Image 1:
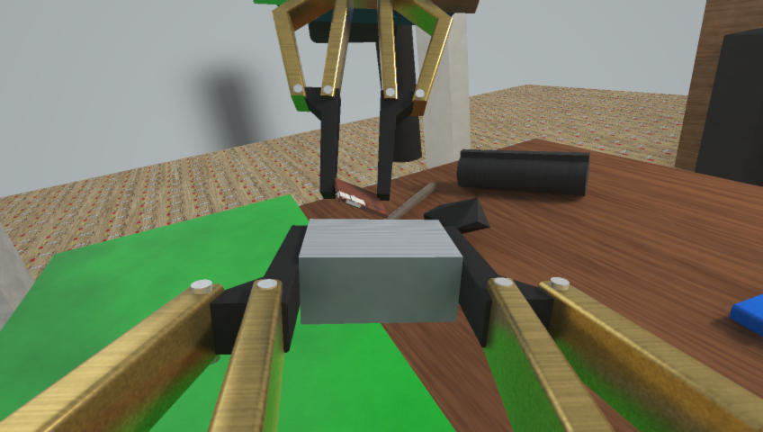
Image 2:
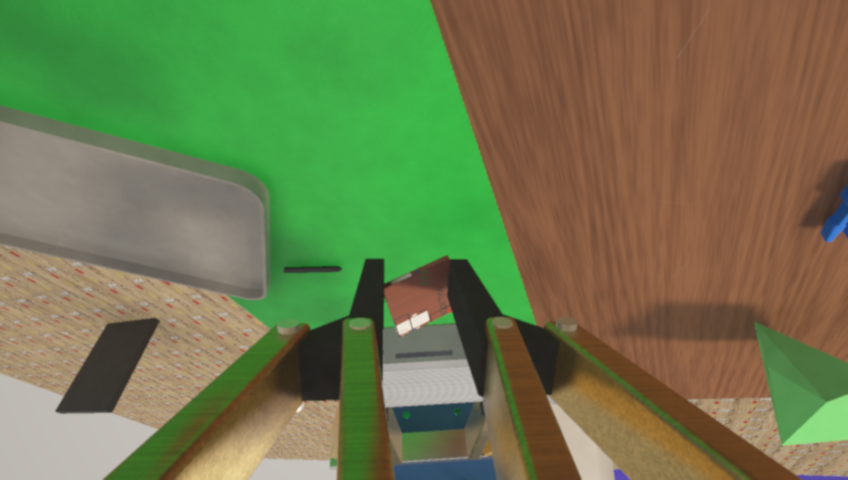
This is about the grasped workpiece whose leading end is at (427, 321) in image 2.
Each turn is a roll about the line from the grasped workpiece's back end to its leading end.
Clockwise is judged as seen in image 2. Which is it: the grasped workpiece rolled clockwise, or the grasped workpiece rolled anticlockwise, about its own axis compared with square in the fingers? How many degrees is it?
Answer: 23° anticlockwise
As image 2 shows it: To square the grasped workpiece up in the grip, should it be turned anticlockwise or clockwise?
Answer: Clockwise
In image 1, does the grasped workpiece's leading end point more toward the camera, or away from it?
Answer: Toward
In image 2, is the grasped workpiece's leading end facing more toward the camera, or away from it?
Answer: Away
